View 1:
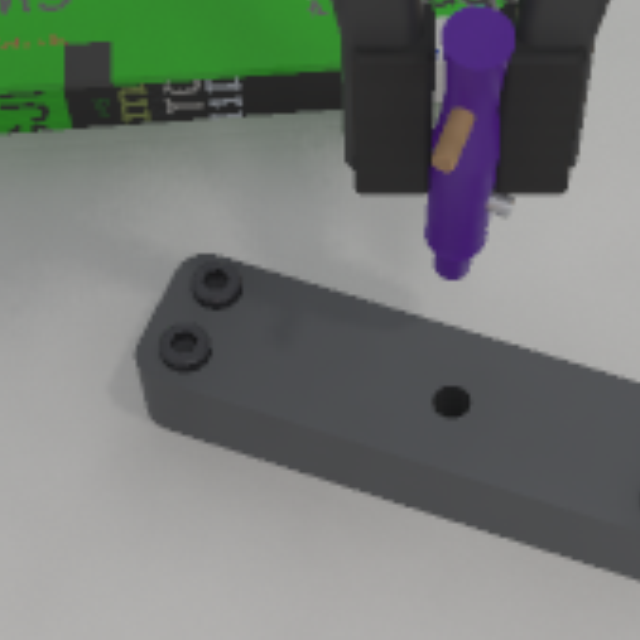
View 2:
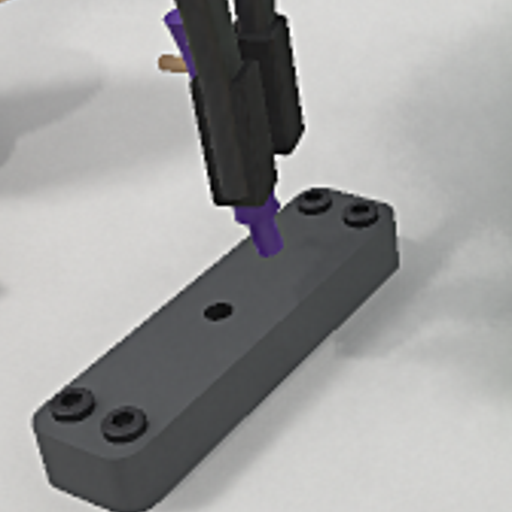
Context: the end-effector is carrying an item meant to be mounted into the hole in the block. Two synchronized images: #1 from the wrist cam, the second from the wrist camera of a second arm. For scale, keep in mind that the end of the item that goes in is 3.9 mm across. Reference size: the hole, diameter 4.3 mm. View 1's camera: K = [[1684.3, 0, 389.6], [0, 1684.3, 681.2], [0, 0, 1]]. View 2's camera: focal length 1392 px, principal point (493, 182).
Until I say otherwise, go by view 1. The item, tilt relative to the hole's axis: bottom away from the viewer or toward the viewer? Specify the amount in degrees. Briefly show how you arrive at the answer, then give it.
If it were straight, the item would be seen about 39° from end-on
It's seen about 30° from end-on
Its back end leans 39 - 30 = 9° toward the viewer, so its bottom points away from the viewer
Final answer: 9° away
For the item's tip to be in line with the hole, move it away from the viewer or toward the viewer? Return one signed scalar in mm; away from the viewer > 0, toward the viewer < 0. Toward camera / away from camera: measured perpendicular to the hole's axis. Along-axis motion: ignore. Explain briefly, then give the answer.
View 1: bottom at (452, 265), hole at (451, 401)
View 2: bottom at (270, 249), hole at (218, 311)
Let g be the gap along the axis, d the offset away from view 1's camera, and s the offset to the right in view 1
s ≈ -0.7 mm
In view 1 it looks 14.2 mm out along the axis: 0.56 g + 0.83 d = 14.2
In view 2 it looks 7.2 mm out along the axis: 0.81 g - 0.27 d - 0.51 s = 7.2
Solving: g = 11.6 mm, d = 9.3 mm
Final answer: -9.3
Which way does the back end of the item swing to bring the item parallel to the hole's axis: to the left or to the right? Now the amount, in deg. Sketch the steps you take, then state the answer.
Bottom at (452, 265)
30 mm back along its center line: (472, 90)
If it were straight, that would be at (463, 49)
The difference has a component of 11.2 px to the right
At about 11.26 px/mm, that's 11.2 / 11.26 = 1.0 mm
Its back end leans asin(1.0 / 30) = 2° that way, so its bottom points to the left
Final answer: 2° left
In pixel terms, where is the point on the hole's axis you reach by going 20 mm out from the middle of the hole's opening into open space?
(458, 286)
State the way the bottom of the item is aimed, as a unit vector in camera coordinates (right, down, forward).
[-0.02, 0.28, 0.96]
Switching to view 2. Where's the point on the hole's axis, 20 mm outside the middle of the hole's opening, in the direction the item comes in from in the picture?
(196, 196)
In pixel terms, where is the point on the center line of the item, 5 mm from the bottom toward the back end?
(260, 220)
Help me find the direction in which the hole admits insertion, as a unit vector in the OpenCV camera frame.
[0.05, 0.85, 0.52]
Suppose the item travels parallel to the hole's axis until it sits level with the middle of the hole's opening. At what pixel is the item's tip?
(281, 314)
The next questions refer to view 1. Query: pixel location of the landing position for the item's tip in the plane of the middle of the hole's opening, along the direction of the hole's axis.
(448, 331)
